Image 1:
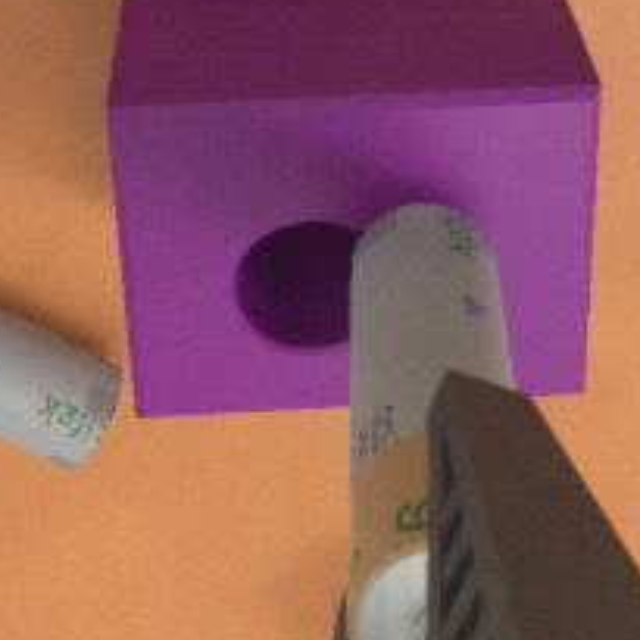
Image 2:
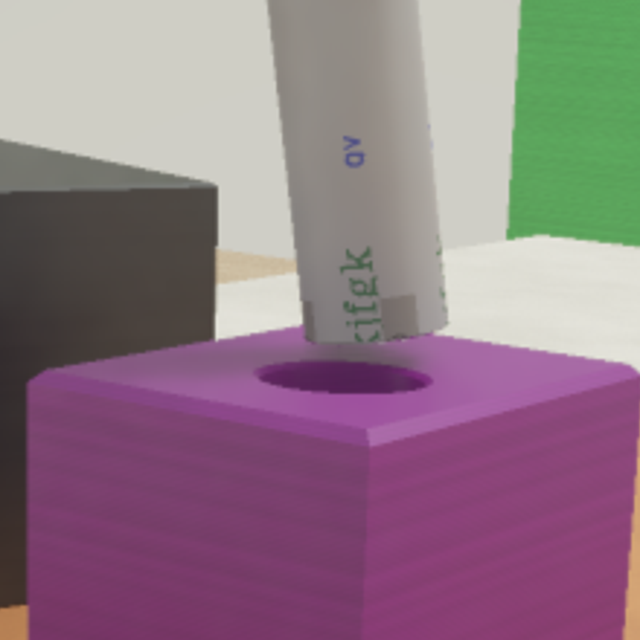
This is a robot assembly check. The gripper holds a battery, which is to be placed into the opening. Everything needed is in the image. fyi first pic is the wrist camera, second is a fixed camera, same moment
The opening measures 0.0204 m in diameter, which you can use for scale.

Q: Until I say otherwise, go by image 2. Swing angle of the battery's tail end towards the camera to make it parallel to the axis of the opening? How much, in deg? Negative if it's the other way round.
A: 1.1

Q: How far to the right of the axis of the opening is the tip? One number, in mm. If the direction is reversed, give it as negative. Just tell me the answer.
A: 4.0

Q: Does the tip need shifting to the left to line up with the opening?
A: Yes

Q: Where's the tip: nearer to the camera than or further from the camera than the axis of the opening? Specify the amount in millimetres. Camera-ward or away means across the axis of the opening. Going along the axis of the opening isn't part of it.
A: Further, 14.6 mm

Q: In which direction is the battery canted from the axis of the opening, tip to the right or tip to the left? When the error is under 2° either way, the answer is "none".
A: Right

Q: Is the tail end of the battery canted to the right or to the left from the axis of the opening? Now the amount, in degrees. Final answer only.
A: Left, 8.3°
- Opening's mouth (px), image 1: (312, 289)
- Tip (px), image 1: (423, 266)
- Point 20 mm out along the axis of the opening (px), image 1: (319, 392)
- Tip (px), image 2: (377, 333)
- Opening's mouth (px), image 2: (342, 376)
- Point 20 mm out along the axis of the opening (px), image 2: (349, 209)
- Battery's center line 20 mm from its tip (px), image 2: (360, 173)
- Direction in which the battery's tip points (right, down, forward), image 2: [0.10, 0.96, 0.27]
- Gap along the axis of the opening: 3.0 mm
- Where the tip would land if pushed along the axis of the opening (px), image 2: (376, 357)
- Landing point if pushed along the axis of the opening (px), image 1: (421, 252)

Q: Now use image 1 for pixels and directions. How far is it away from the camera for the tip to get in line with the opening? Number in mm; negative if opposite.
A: 3.8

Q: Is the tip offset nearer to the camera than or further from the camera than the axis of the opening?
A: Nearer
